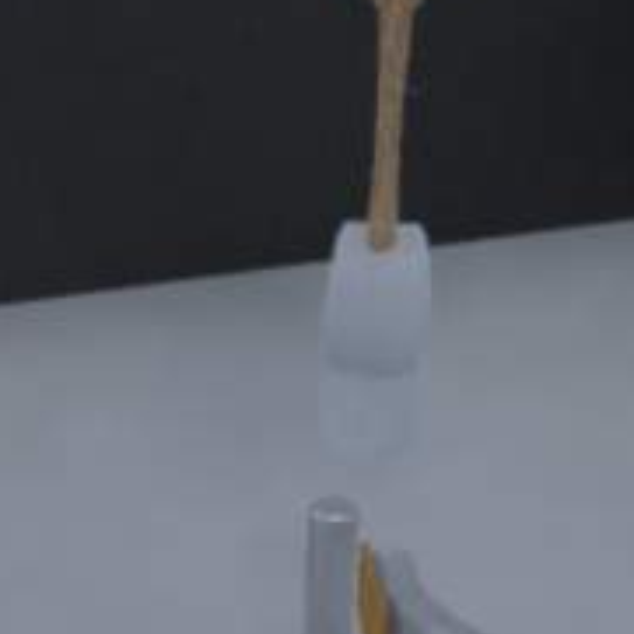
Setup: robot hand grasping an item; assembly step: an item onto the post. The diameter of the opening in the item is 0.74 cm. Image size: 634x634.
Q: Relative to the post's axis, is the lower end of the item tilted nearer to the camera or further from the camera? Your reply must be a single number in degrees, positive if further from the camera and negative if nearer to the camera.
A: 5

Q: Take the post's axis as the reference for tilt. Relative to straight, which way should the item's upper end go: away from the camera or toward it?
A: Its upper end should go away from the camera.

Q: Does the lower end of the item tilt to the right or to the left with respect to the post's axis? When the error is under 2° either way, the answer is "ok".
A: ok

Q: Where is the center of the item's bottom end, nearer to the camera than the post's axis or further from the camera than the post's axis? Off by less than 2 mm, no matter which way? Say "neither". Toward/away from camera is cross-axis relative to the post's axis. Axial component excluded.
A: Further
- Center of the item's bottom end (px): (368, 435)
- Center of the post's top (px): (334, 506)
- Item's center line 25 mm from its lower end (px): (379, 268)
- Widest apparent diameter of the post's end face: 40 px
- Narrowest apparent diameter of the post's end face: 19 px
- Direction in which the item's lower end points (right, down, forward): [0.00, 0.81, 0.59]
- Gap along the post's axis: 7.7 mm
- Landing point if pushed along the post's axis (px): (364, 483)
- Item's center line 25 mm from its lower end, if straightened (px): (379, 262)
